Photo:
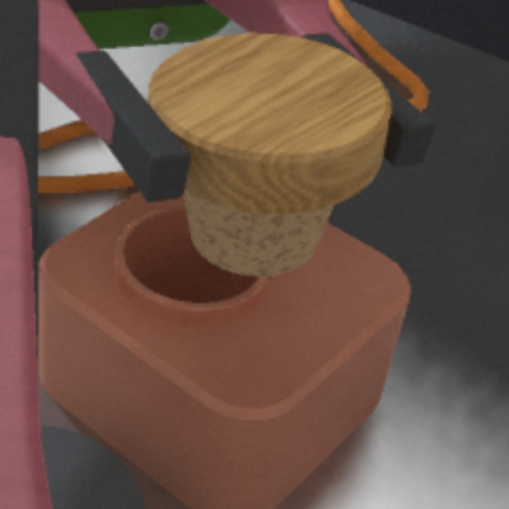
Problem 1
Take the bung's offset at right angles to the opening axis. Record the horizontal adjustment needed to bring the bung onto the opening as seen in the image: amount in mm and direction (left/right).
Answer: 11.6 mm left
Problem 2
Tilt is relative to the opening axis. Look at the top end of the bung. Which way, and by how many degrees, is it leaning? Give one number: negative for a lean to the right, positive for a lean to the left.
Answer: +2°
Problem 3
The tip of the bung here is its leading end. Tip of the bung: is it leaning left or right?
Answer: Right.
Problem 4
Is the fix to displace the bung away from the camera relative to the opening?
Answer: Yes
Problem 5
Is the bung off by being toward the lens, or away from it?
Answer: Toward the lens, 17.5 mm.
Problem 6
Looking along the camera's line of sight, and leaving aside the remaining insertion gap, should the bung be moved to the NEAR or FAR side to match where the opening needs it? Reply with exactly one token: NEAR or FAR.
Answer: FAR
